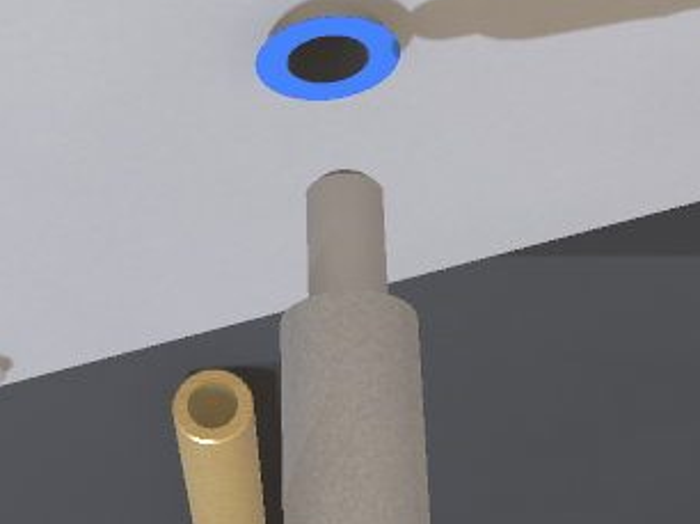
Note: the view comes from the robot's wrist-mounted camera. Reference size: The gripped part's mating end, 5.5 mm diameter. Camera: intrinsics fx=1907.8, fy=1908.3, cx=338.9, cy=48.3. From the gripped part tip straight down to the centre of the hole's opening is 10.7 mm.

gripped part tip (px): [344, 183]
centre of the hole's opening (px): [328, 59]
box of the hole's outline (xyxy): [286, 34, 369, 82]
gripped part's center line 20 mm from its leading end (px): [353, 446]
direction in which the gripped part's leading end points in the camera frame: [-0.03, -0.82, 0.57]
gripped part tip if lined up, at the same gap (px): [344, 181]
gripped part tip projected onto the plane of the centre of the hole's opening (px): [327, 61]
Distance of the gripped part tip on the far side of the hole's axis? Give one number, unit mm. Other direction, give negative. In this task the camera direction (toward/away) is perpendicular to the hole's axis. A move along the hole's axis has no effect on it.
0
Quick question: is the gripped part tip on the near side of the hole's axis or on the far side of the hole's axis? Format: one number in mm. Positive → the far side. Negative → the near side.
0
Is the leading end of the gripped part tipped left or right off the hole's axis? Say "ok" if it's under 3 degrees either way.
right
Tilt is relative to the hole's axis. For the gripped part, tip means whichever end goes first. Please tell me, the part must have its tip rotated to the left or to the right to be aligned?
To the left.
